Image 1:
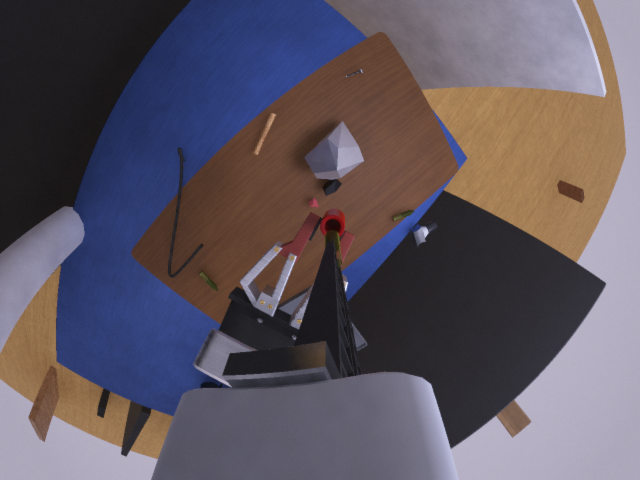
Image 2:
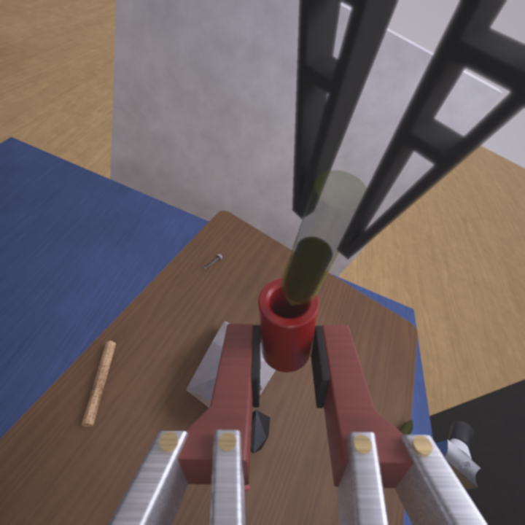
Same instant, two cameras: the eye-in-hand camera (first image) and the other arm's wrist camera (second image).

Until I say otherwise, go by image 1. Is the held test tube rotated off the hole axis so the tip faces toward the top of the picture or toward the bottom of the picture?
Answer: Up
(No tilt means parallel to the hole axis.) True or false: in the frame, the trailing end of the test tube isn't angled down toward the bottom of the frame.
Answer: False
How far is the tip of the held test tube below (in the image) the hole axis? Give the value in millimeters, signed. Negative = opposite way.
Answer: 2.8
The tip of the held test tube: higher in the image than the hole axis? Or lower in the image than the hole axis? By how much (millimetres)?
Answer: Lower, 2.8 mm
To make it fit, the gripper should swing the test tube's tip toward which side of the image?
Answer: Right
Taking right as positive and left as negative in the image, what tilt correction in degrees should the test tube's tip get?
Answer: 4.3°
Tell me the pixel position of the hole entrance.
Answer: (332, 227)
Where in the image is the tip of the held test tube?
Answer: (331, 231)
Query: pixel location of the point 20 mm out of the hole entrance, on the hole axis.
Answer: (330, 232)
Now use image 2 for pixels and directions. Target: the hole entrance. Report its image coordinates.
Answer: (288, 300)
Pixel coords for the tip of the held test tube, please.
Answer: (292, 301)
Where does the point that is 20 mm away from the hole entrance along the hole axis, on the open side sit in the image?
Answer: (290, 259)
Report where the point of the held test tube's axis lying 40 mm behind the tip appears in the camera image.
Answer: (329, 216)
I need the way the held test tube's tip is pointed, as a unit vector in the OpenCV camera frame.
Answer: [-0.12, 0.55, 0.83]
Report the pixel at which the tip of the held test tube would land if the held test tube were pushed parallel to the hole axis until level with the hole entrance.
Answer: (292, 307)
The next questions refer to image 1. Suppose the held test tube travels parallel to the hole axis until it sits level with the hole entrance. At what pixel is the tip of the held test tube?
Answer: (332, 230)
